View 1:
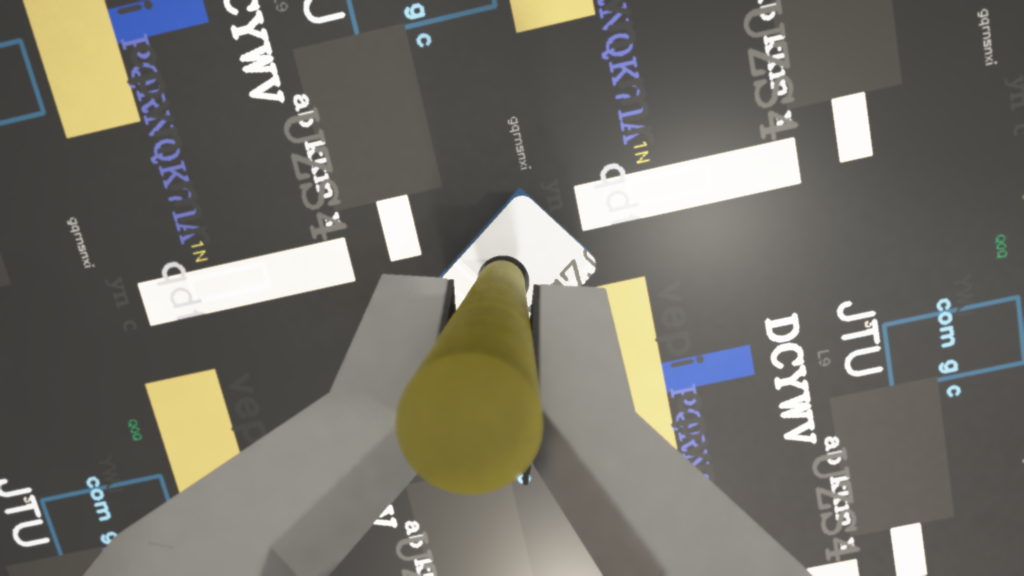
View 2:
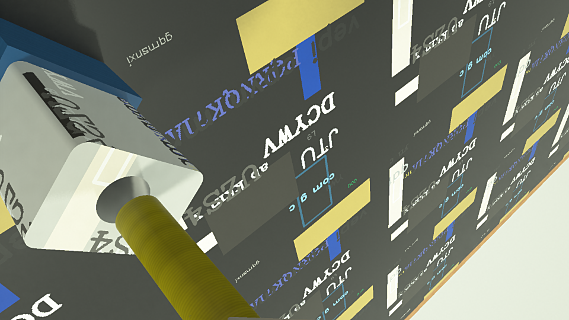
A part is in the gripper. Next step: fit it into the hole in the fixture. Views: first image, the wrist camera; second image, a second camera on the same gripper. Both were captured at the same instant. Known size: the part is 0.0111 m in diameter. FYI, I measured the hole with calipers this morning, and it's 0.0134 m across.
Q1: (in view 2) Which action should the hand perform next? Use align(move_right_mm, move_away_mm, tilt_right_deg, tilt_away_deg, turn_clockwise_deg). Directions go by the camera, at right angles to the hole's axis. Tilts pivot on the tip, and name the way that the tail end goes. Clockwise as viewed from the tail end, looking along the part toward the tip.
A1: align(-0.4, 0.1, 0, 0, 0)
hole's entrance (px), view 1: (503, 281)
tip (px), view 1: (501, 283)
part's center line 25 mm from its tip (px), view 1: (497, 299)
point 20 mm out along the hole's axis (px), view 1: (500, 292)
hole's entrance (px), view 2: (124, 200)
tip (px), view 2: (138, 215)
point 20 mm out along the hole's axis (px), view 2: (165, 252)
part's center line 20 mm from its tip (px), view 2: (183, 271)
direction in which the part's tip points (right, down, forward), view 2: [-0.64, -0.51, 0.58]
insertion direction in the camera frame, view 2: [-0.64, -0.50, 0.58]
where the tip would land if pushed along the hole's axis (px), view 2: (125, 198)
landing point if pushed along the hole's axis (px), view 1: (502, 280)
